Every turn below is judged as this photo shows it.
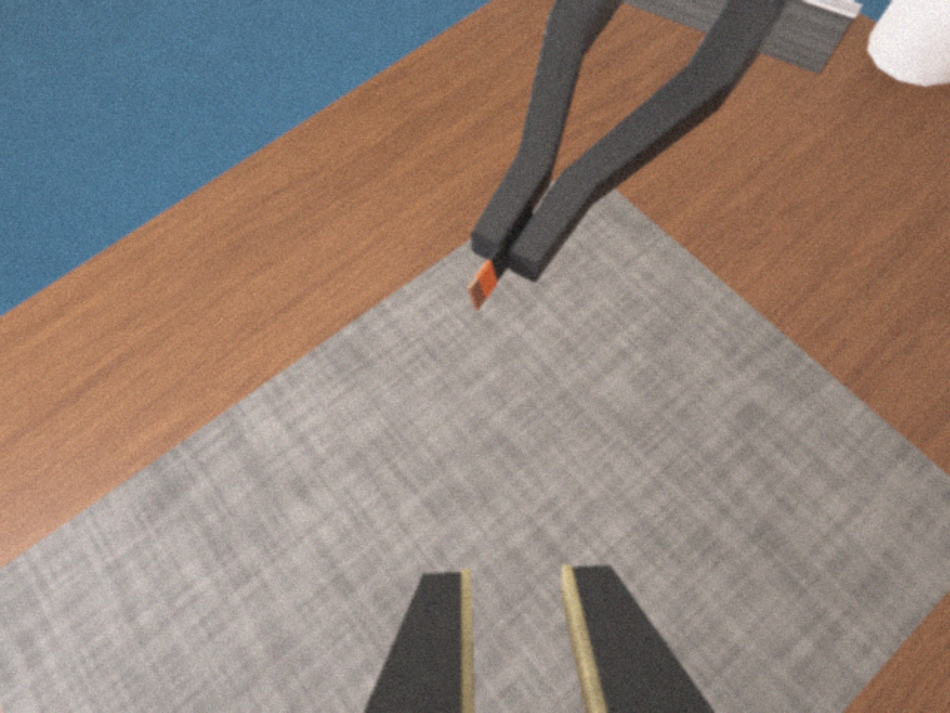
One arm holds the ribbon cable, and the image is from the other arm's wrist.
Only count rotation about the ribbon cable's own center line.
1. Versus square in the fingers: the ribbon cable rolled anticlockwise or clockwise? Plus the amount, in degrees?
Anticlockwise, 20 degrees
